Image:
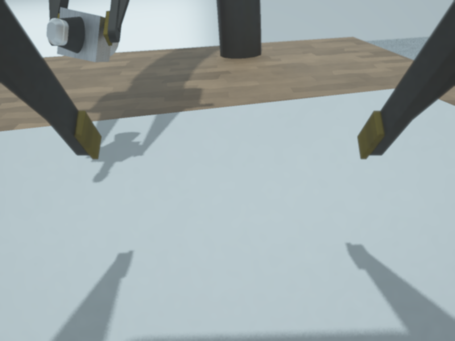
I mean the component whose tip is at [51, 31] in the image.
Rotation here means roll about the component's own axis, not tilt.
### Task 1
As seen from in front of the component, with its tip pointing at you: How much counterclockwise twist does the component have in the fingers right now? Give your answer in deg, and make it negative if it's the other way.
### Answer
-14
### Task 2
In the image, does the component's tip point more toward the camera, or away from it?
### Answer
toward
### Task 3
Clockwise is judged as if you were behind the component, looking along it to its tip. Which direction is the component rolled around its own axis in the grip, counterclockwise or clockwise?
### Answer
counterclockwise
